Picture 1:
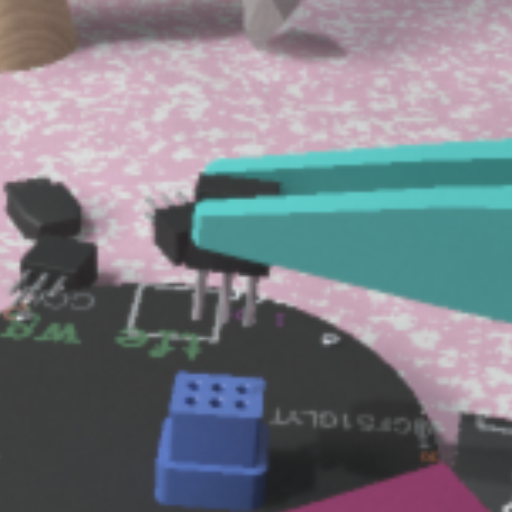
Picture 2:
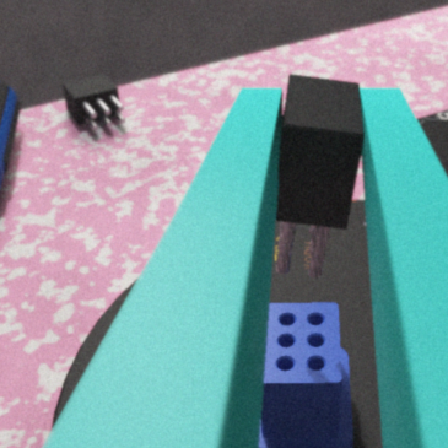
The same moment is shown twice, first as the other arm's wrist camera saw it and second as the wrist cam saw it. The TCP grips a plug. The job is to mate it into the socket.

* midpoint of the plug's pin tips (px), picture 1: (223, 316)
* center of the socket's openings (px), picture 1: (218, 394)
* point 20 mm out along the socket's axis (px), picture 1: (224, 310)
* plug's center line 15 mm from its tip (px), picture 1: (231, 245)
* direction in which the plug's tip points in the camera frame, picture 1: [-0.12, 0.97, 0.20]
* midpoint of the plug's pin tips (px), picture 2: (299, 250)
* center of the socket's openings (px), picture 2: (301, 340)
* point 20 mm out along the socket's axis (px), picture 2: (299, 243)
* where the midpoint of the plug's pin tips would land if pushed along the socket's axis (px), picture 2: (300, 340)
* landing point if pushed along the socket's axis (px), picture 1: (218, 395)
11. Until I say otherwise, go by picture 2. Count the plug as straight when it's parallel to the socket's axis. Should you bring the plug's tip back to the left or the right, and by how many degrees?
The right, 8°
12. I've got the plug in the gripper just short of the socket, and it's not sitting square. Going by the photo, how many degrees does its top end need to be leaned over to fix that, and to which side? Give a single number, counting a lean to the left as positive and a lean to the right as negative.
8°
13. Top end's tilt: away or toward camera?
toward
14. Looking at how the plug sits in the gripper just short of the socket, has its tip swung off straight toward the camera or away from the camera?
Its tip has swung 2° away from the camera.
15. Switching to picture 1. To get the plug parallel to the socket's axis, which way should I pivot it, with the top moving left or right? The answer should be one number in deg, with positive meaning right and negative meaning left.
-2
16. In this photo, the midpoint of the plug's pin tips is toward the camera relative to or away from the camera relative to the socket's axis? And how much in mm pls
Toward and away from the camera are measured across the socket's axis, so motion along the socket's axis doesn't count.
0 mm
